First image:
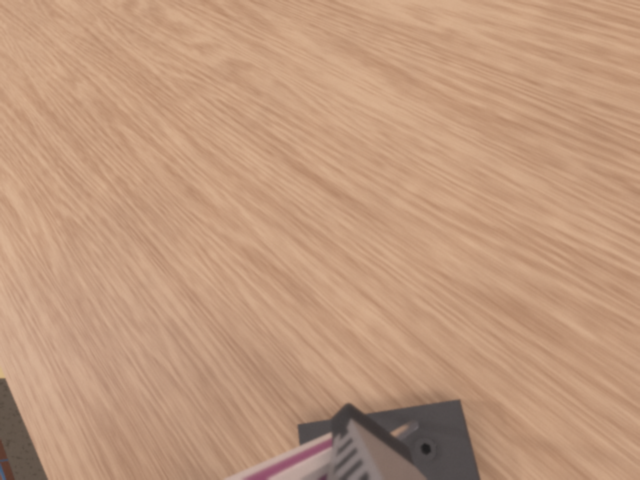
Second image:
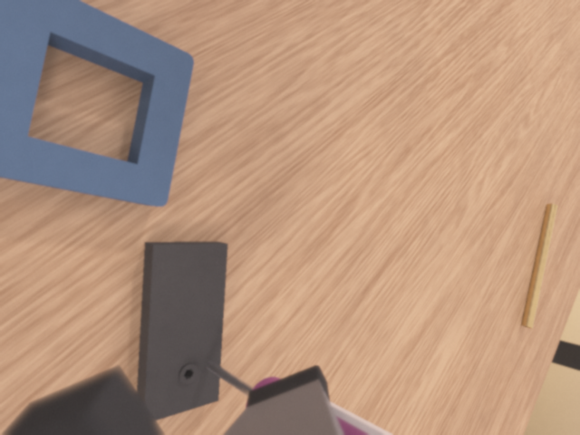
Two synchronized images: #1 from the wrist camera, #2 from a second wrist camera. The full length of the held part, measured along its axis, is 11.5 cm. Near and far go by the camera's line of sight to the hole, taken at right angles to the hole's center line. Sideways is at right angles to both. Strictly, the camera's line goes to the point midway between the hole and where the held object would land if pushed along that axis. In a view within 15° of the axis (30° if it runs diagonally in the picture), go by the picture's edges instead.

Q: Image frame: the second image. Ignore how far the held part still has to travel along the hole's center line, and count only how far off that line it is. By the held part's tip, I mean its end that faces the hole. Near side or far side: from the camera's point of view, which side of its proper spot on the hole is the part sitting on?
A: Far side
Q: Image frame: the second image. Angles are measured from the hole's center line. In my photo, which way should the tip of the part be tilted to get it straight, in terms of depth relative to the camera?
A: Toward the camera
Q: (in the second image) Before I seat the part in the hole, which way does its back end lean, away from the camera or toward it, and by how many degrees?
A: Toward the camera, by 9 degrees.
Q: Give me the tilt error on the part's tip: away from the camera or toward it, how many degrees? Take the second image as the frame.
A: Away from the camera, 9°
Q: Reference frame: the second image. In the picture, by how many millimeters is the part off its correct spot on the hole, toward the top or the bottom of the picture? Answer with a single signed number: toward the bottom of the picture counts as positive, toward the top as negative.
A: -6.8 mm
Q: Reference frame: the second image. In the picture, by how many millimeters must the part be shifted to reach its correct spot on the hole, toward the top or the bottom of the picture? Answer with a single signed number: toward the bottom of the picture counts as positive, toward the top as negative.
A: +6.8 mm
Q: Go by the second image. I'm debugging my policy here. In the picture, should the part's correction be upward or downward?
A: Downward
